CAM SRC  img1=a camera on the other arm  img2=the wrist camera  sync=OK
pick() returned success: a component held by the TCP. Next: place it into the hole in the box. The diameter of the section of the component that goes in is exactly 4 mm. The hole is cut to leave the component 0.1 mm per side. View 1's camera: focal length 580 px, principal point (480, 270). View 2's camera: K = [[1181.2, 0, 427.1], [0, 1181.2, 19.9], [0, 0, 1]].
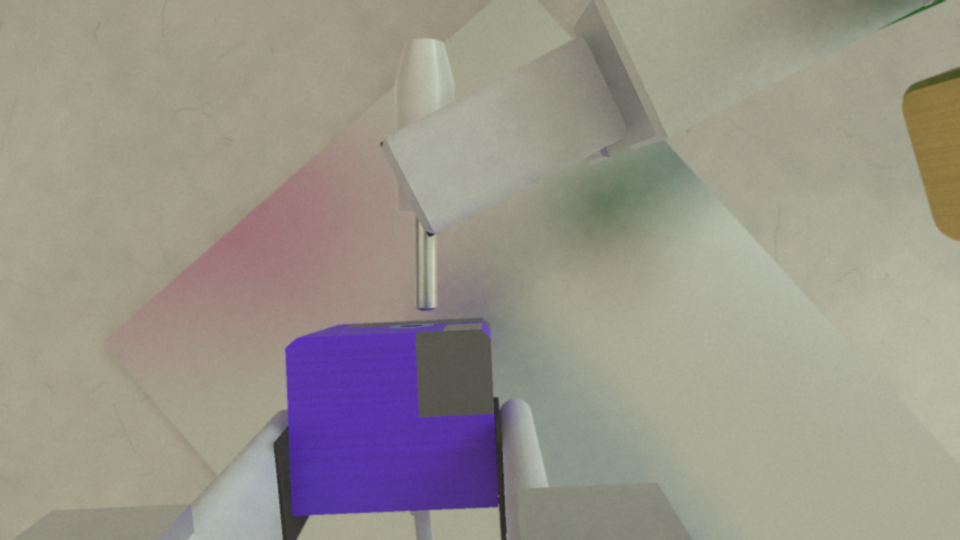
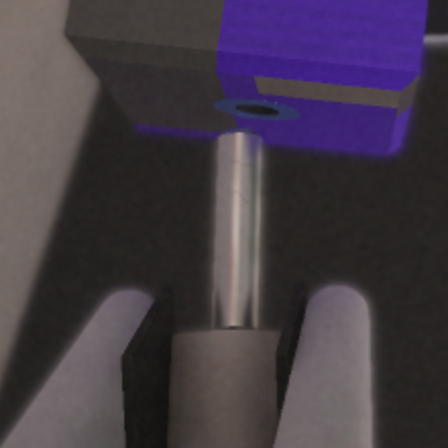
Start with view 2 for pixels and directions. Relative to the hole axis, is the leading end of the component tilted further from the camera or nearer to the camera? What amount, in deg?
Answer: Further, 3.7°

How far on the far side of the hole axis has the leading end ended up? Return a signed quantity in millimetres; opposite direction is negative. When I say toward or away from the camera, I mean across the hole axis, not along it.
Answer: -2.6

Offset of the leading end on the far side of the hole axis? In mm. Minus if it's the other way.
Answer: -2.6

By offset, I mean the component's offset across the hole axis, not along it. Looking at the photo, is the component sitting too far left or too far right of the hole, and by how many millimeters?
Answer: Too far left, 1.2 mm

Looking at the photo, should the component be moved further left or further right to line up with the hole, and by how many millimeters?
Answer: Further right, 1.2 mm

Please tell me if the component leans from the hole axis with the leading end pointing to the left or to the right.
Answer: Left

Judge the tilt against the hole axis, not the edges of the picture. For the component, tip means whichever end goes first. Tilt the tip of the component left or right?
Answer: Right
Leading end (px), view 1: (426, 309)
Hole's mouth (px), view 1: (411, 326)
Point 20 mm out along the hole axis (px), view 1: (406, 216)
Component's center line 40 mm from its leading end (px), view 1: (424, 86)
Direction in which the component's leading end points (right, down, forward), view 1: [0.00, 1.00, 0.10]
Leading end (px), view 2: (240, 131)
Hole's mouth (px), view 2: (256, 109)
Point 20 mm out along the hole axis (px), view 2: (226, 328)
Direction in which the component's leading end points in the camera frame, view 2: [-0.03, -0.94, 0.34]
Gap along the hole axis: 2.8 mm
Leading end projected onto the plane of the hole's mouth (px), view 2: (244, 101)
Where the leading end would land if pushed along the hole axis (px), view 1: (426, 325)
